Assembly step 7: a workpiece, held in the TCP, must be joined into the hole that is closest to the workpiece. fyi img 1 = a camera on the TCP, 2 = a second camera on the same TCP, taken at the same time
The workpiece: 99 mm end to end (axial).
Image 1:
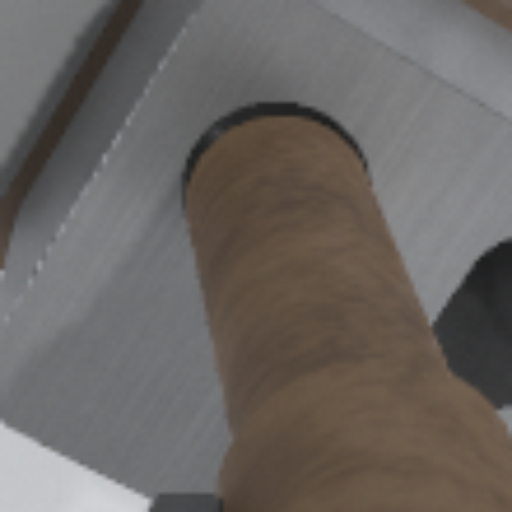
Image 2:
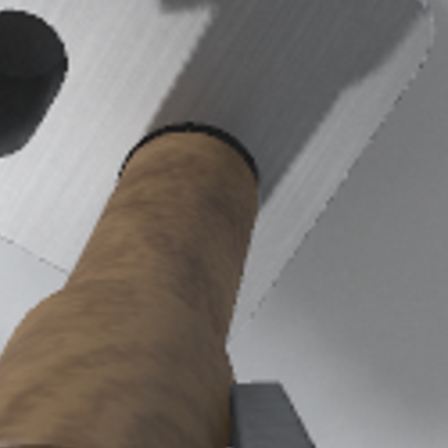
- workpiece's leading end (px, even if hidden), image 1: (277, 200)
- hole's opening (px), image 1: (276, 192)
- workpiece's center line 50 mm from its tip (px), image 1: (345, 418)
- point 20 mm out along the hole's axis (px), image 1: (280, 263)
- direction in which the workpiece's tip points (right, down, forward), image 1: [-0.17, -0.43, 0.89]
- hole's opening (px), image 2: (189, 192)
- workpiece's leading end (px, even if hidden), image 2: (188, 197)
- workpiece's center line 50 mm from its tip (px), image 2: (136, 339)
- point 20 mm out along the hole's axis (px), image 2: (185, 244)
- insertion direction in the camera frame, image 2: [0.08, -0.37, 0.92]
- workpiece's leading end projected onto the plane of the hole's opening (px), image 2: (188, 192)
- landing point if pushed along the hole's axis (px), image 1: (276, 192)
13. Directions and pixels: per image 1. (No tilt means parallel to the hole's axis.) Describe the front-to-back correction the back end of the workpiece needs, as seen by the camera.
Leaning toward the camera
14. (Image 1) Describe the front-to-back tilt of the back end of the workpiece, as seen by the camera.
Leaning away from the camera
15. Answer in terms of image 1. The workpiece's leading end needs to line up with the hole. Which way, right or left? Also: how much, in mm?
0.0 mm
